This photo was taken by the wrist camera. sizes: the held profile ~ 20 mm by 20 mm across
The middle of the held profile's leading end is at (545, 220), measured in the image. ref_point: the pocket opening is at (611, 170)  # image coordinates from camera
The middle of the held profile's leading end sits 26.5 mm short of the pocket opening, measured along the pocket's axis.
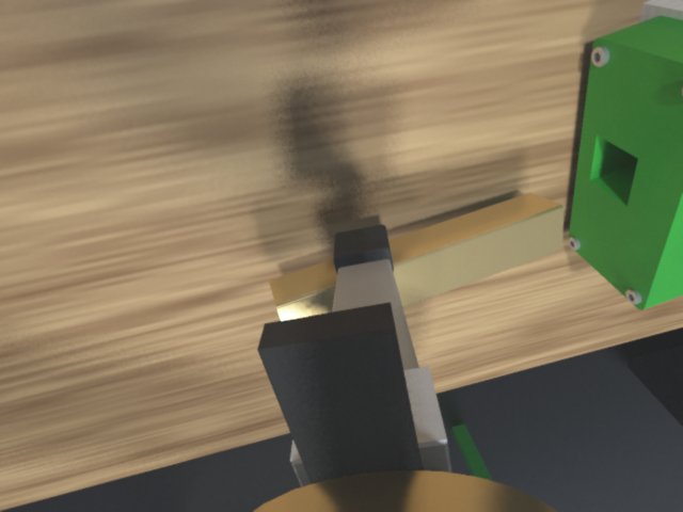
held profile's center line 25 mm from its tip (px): (491, 239)
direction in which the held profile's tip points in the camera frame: [0.94, -0.32, 0.16]
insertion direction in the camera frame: [0.94, -0.34, 0.01]
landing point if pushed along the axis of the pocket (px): (605, 198)
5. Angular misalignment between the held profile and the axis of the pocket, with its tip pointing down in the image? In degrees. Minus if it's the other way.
0.9
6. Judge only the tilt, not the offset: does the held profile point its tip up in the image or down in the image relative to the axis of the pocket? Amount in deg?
0.9° down
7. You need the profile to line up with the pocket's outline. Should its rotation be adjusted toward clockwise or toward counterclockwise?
It should be adjusted toward clockwise.
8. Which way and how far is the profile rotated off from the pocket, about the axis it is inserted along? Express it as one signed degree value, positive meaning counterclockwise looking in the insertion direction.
+12.6°
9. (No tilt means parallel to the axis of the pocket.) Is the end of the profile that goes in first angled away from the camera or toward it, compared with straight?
away
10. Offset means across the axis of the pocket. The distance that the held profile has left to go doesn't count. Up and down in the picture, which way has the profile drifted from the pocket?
Down
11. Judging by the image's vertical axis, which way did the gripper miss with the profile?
Down
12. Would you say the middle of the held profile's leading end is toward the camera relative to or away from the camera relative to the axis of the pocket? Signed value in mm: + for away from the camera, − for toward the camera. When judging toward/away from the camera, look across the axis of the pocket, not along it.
10.4
